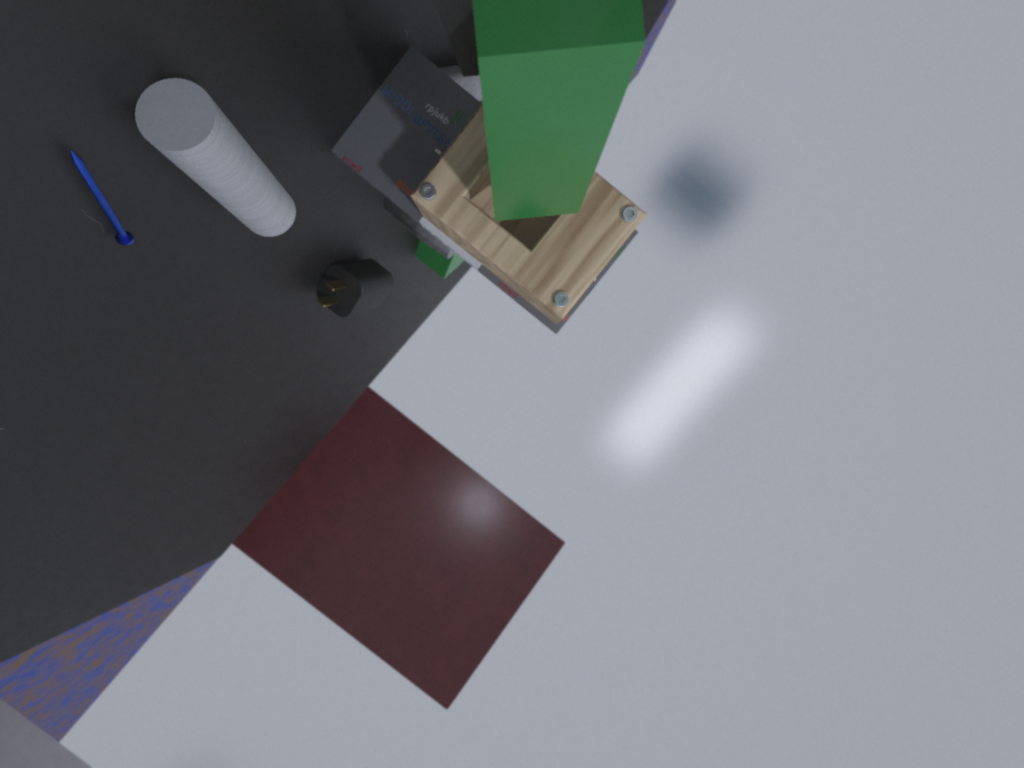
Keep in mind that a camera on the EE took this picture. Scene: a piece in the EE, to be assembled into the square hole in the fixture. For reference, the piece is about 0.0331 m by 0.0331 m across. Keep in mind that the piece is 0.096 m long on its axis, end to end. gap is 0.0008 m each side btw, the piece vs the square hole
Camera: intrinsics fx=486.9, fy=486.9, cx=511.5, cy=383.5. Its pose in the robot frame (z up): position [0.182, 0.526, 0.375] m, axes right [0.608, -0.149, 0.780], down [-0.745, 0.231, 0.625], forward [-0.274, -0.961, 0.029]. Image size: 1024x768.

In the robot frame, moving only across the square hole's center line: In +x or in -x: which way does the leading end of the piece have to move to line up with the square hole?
-x
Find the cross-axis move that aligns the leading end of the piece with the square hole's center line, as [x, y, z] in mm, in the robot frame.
[-4.6, 1.1, -0.3]
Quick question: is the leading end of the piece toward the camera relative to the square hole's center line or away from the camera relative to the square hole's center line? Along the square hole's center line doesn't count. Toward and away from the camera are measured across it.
away
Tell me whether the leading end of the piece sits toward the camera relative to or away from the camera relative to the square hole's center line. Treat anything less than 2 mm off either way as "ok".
away
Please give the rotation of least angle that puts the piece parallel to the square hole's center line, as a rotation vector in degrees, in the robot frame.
[2, 0, 2]
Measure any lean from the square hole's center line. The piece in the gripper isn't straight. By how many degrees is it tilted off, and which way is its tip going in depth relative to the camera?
3°, tip toward the camera
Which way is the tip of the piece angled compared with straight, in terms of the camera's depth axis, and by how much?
Toward the camera, 3°
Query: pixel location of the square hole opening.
[524, 189]
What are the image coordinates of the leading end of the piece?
[532, 175]
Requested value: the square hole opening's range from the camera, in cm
21.3 cm
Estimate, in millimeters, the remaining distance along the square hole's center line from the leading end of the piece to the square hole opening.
5 mm
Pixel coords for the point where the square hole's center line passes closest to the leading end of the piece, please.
[524, 184]
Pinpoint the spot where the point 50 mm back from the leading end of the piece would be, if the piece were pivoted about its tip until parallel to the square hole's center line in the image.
[539, 110]
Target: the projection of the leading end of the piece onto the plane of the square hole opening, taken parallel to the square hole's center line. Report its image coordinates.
[532, 180]
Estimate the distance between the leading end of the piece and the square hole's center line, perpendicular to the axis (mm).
5 mm
